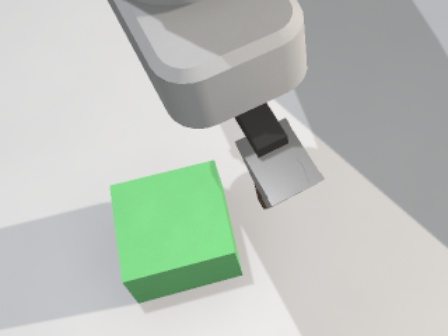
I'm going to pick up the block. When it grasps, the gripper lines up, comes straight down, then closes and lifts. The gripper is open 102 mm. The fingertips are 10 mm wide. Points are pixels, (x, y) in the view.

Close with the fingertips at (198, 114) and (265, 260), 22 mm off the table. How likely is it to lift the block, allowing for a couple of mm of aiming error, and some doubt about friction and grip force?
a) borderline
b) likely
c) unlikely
c
